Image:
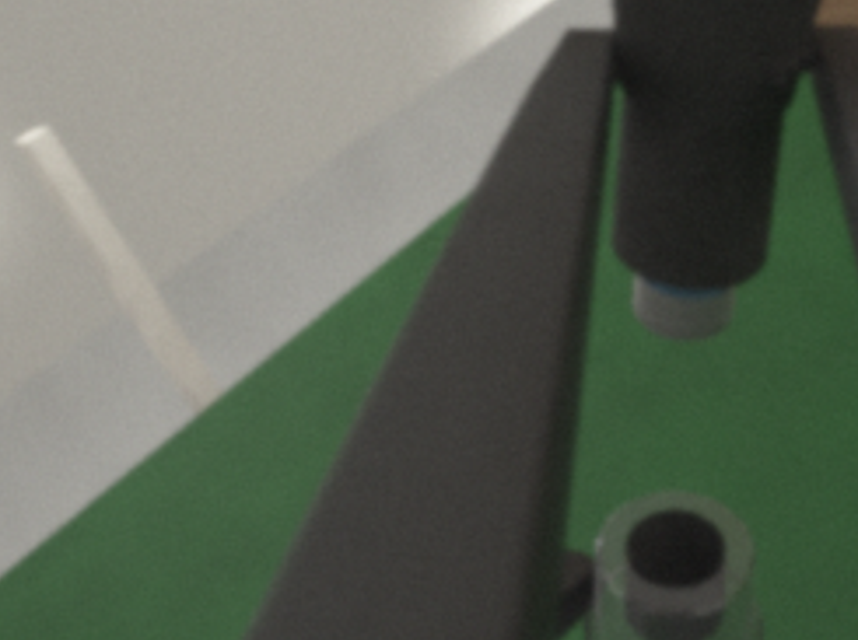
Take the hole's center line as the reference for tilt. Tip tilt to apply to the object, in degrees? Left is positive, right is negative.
-4°

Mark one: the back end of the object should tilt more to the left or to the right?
left

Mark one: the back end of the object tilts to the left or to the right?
right

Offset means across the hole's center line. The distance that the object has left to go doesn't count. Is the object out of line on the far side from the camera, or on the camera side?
On the far side from the camera, 4.2 mm.

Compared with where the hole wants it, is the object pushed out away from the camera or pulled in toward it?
Pushed out

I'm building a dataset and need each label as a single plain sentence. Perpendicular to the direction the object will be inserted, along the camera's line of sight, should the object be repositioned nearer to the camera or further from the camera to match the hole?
It should be repositioned nearer to the camera.
